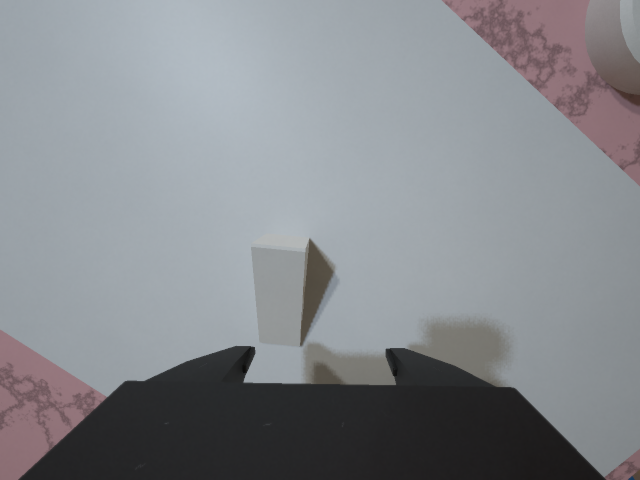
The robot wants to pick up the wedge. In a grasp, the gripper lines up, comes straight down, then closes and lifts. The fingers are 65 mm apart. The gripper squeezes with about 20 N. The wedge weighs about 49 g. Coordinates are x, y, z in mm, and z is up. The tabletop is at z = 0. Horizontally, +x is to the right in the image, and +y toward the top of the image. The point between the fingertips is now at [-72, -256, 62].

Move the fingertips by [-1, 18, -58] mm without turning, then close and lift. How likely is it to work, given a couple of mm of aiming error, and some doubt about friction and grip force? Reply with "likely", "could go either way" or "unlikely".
unlikely
